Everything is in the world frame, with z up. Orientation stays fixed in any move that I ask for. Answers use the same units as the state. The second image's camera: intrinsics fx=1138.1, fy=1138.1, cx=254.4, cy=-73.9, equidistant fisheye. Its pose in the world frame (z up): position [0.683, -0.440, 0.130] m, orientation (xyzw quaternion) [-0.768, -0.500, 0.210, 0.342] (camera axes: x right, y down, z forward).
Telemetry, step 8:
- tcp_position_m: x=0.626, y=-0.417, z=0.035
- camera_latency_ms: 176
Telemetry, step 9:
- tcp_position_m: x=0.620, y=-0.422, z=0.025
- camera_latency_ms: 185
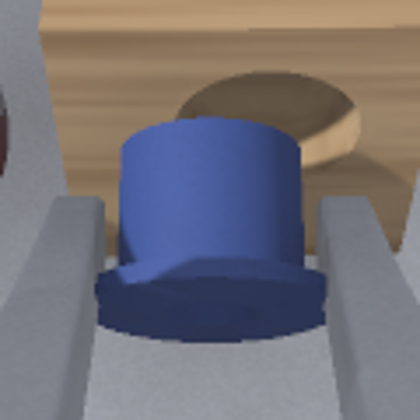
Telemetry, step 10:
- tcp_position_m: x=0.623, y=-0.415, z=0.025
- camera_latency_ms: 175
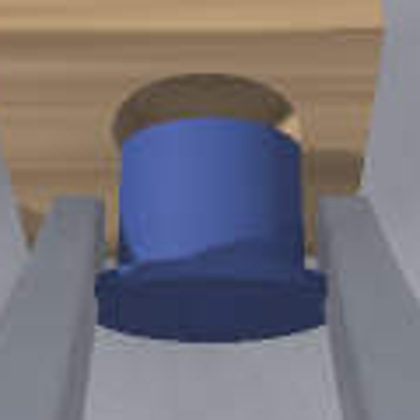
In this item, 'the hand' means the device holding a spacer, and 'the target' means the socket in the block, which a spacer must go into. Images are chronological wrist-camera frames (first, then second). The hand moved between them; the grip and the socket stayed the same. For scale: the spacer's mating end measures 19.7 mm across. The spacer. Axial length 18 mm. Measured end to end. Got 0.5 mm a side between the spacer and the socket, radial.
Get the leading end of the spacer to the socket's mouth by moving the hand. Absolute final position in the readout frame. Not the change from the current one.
x=0.621, y=-0.415, z=0.026
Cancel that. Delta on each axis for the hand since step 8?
x=-0.003, y=0.002, z=-0.010
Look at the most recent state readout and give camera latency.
175 ms
